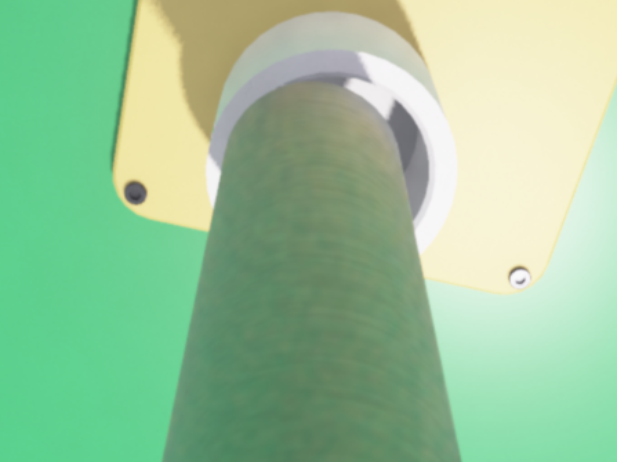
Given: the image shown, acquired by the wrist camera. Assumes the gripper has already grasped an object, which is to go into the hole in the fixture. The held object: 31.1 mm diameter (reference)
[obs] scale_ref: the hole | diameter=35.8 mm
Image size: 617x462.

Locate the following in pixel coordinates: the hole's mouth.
(331, 176)
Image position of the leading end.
(311, 169)
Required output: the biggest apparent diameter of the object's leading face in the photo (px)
176
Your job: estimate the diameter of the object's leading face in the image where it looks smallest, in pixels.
169
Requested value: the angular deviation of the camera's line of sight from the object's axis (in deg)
19
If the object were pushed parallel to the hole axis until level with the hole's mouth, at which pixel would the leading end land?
(311, 158)
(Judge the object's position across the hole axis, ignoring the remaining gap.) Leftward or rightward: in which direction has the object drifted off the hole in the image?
Leftward
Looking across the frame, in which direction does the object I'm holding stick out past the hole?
To the left.
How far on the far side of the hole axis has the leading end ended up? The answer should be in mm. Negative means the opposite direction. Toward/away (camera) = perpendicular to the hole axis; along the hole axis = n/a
-3
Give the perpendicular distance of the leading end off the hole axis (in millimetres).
5
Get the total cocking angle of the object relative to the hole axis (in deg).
0
